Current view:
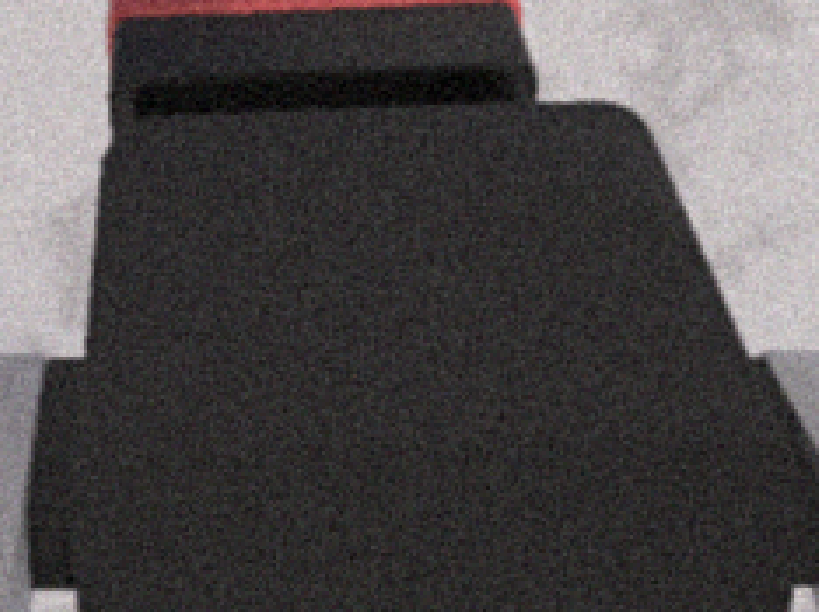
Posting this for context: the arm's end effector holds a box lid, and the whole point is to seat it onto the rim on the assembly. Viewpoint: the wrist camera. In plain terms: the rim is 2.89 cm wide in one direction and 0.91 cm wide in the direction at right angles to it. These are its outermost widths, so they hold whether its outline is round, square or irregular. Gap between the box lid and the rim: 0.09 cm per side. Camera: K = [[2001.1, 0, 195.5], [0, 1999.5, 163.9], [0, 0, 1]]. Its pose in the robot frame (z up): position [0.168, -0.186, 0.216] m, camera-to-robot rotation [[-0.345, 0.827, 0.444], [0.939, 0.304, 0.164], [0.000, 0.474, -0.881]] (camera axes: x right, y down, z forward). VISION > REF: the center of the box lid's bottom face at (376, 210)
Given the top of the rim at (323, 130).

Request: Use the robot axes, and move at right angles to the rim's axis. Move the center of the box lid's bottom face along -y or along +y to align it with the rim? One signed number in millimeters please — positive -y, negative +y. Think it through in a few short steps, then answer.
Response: Move right ≈ -2.7 mm, along [-0.49, 0.87, 0.00]
Move farther from the camera ≈ -0.3 mm, along [0.87, 0.49, 0.00]
y: -2.7 × 0.87 + -0.3 × 0.49 = -2.5 mm
So: +2.5
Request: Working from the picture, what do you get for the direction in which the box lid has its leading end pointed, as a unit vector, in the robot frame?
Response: [0.00, 0.00, -1.00]
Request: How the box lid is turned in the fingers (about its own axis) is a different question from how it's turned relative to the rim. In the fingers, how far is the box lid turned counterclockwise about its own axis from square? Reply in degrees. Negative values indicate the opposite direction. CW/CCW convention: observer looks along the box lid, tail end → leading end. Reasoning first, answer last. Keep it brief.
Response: Across its leading end, its midline runs from (102, 220) to (652, 199)
Square in the fingers, that would run from (102, 211) to (651, 208)
So it's rolled about 2° counterclockwise
So: +2
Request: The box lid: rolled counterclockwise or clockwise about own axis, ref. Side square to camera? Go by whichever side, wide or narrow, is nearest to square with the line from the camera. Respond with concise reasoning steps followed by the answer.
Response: Across its leading end, its midline runs from (102, 220) to (652, 199)
Square to the camera, that would run from (107, 252) to (652, 166)
So it's rolled about 8° clockwise
So: clockwise
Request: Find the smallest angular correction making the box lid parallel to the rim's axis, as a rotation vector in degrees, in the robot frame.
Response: [0, 0, 0]
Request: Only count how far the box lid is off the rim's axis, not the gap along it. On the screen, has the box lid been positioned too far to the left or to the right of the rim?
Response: It has been positioned too far to the right.
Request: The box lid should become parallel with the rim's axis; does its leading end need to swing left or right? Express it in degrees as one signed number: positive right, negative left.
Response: 0
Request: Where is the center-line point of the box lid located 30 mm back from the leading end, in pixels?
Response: (425, 508)
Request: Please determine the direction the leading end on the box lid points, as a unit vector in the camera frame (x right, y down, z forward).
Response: [0.00, -0.47, 0.88]
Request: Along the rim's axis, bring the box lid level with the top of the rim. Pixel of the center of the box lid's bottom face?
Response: (363, 128)
